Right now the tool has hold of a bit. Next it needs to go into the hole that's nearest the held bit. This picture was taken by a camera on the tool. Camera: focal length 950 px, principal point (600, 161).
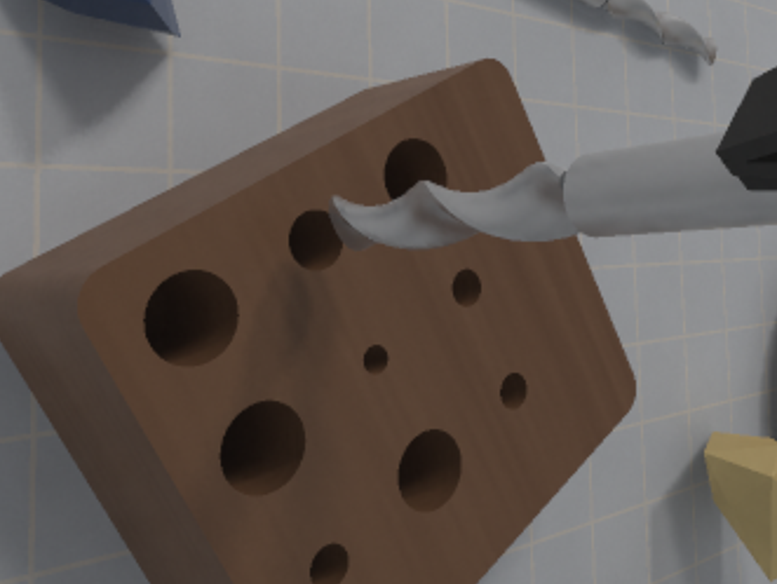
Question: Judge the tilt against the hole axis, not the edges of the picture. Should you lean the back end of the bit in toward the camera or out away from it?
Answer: away
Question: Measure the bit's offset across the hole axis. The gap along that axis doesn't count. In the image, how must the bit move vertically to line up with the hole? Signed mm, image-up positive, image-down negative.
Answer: -2.2 mm
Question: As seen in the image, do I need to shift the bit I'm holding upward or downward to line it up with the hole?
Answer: downward
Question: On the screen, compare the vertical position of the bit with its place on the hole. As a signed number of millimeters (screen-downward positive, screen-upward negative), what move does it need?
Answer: +2.2 mm
